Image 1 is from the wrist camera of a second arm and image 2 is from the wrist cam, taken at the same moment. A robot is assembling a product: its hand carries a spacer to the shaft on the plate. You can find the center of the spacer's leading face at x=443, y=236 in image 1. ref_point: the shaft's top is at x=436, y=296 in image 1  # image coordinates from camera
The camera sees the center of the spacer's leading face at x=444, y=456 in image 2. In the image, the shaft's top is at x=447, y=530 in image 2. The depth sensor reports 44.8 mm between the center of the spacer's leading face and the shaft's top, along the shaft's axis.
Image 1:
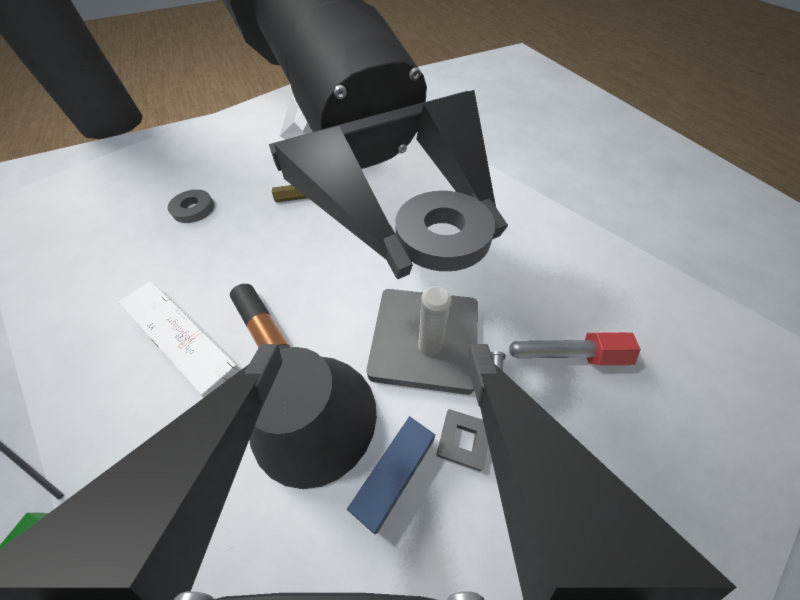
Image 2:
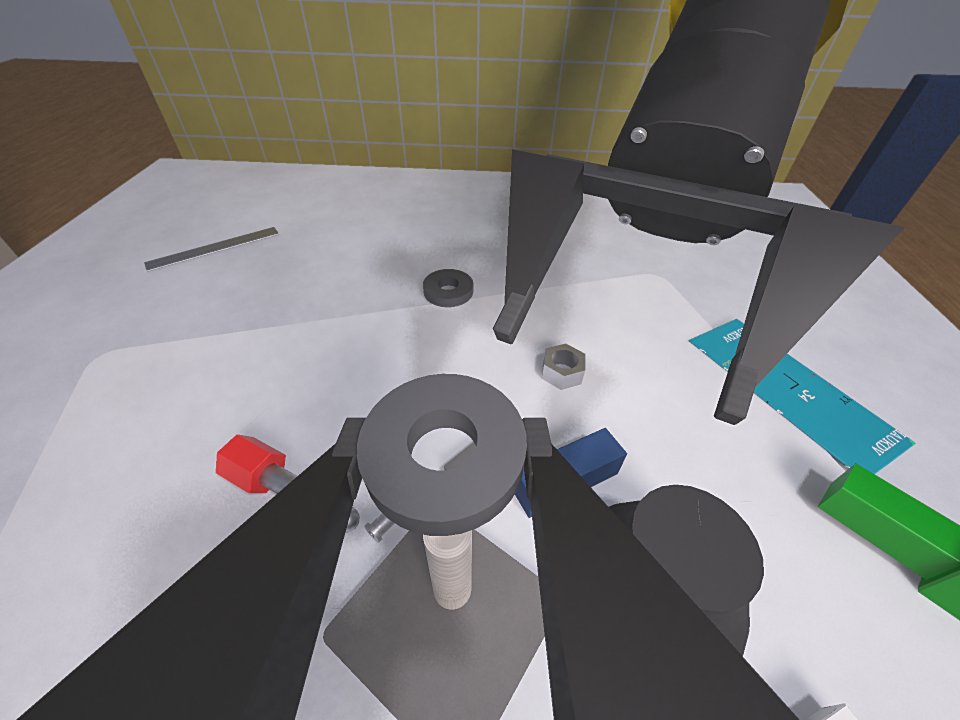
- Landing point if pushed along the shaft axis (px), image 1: x=435, y=296
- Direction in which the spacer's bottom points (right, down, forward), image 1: [0.02, 0.59, 0.81]
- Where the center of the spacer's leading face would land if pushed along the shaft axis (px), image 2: x=450, y=530
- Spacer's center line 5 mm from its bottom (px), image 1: x=444, y=227
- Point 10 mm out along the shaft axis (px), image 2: x=446, y=517
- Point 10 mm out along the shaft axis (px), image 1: x=438, y=285
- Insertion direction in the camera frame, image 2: [-0.02, 0.69, 0.72]
